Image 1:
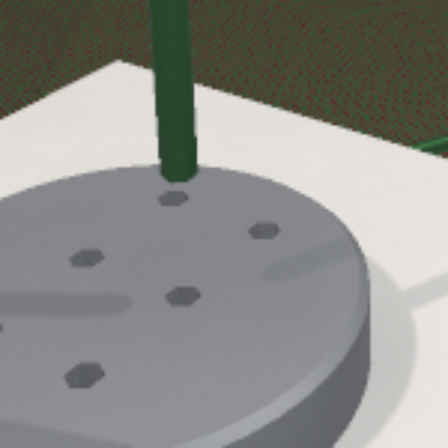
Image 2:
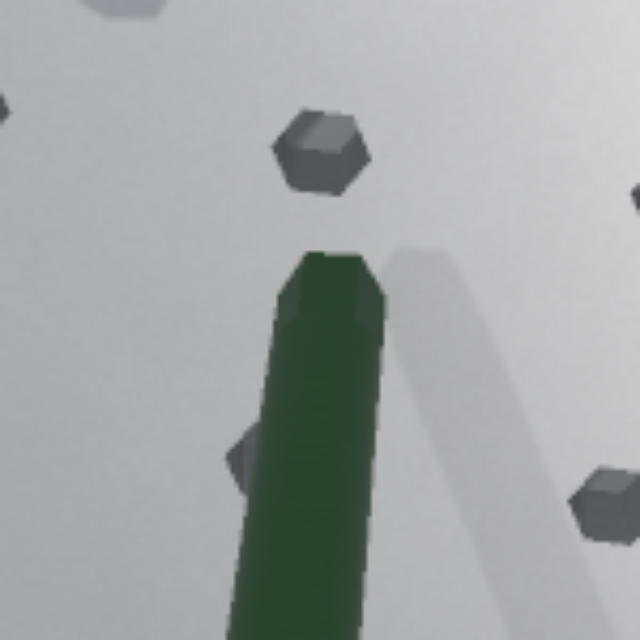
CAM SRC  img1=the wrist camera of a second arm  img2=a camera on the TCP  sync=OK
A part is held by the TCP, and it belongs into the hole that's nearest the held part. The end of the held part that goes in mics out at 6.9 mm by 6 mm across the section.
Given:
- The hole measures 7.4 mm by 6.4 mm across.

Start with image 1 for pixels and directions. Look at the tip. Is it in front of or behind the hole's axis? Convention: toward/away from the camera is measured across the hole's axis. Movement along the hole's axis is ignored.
In front
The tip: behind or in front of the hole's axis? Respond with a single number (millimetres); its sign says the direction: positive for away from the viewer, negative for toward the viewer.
-1.8
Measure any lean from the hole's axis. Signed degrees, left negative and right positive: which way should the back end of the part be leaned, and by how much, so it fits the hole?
-2.3°
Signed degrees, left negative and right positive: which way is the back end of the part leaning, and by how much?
+2.3°
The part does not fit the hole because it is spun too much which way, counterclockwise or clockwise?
counterclockwise
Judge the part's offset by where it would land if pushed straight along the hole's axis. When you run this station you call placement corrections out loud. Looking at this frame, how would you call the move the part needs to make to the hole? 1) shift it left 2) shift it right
1
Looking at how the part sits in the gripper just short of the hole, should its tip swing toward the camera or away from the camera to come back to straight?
Its tip should swing 2.6° away from the camera.
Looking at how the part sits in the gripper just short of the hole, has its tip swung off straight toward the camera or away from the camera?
Its tip has swung 2.6° toward the camera.
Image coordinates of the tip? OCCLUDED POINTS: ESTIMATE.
(179,176)
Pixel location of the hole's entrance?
(183,296)
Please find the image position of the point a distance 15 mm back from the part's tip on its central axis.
(175,103)
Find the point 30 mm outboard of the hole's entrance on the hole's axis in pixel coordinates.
(168,168)
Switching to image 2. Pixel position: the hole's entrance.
(321,152)
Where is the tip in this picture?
(332,293)
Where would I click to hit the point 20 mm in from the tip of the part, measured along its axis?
(316,438)
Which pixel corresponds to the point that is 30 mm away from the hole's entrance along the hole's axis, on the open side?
(326,334)
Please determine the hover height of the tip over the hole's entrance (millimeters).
29.1 mm
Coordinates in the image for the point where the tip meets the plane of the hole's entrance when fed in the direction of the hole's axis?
(327,120)
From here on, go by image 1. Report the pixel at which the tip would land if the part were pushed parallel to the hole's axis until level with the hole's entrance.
(192,300)
